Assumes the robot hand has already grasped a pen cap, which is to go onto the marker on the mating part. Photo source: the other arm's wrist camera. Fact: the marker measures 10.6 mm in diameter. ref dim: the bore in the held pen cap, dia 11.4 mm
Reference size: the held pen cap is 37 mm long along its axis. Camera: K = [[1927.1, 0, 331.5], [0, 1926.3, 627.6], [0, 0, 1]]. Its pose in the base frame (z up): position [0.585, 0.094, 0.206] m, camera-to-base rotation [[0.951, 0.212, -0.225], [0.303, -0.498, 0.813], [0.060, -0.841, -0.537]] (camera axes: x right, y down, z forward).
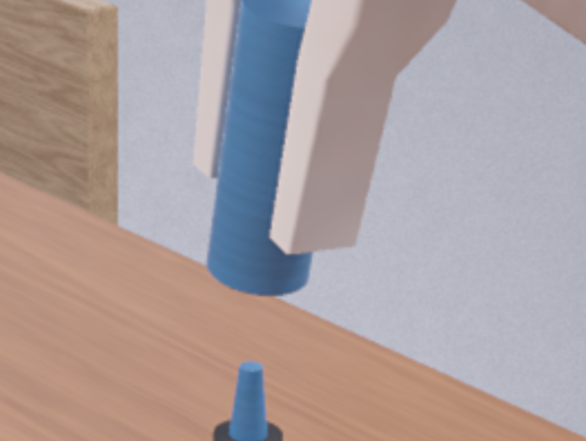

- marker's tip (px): (251, 366)
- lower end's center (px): (257, 271)
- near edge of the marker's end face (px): (250, 371)
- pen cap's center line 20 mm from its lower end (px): (278, 133)
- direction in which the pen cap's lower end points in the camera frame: [-0.16, 0.78, 0.61]
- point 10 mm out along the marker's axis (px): (253, 296)
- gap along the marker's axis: 9.9 mm
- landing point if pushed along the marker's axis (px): (254, 339)
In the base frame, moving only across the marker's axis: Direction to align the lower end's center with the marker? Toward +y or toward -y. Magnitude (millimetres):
8.4 mm -y
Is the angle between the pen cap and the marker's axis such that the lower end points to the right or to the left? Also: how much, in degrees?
6° left
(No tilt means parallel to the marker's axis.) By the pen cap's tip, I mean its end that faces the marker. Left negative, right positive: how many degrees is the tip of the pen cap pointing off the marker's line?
-6°
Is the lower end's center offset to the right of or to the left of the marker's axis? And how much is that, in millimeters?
0.4 mm right
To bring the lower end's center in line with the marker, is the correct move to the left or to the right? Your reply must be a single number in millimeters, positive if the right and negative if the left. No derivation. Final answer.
-0.4
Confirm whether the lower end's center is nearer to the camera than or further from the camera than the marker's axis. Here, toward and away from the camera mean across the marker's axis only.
further
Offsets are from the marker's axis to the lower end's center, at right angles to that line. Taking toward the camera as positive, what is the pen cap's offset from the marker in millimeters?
-8.8 mm
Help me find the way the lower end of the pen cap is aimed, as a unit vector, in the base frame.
[-0.12, 0.06, -0.99]
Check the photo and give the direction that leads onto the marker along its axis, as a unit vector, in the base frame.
[0.00, 0.00, -1.00]
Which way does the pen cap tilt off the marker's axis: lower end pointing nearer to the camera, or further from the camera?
further
